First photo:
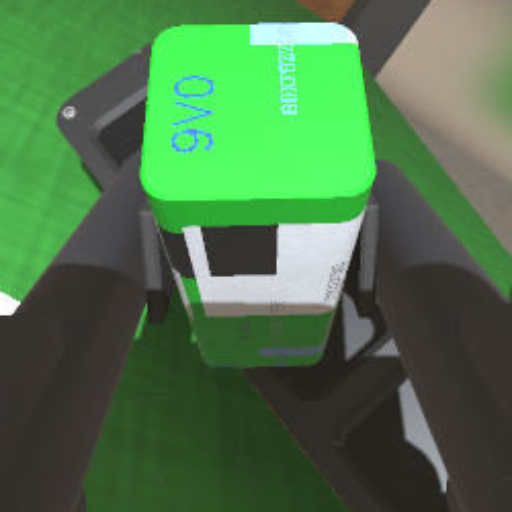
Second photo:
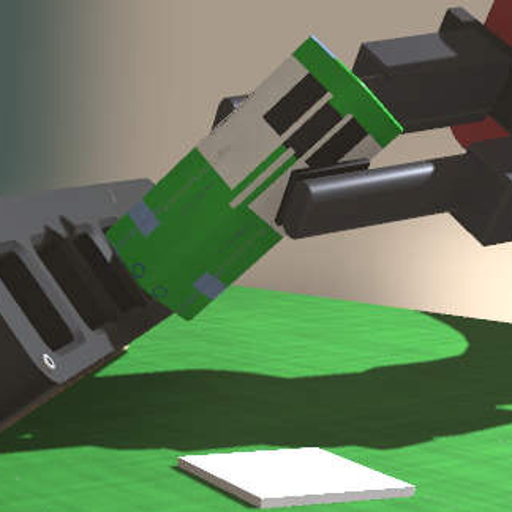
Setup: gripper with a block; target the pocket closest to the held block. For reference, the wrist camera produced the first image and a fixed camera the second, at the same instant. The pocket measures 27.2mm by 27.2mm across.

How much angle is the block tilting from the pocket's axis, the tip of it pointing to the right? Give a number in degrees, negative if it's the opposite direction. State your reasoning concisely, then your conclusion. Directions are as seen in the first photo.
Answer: Tip at (261,308)
50 mm back along its center line: (258,197)
If it were straight, that would be at (212,212)
The difference has a component of 48.3 px to the right
At about 6.54 px/mm, that's 48.3 / 6.54 = 7.4 mm
Its rear end leans asin(7.4 / 50) = 9° that way, so its tip points to the left
Answer: -9
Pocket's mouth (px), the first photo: (313,316)
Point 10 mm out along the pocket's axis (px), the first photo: (310,303)
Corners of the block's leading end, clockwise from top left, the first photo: (205,257), (314,254), (322,363), (203,366)
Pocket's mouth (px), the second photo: (107,268)
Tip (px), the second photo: (146,278)
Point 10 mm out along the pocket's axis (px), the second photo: (136,248)
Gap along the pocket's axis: 9.1 mm
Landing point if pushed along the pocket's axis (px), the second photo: (120,296)
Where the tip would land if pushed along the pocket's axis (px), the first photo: (267,319)
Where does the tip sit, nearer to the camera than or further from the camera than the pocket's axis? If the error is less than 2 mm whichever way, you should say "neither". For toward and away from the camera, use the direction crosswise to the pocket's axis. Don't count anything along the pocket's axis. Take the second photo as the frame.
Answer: Nearer
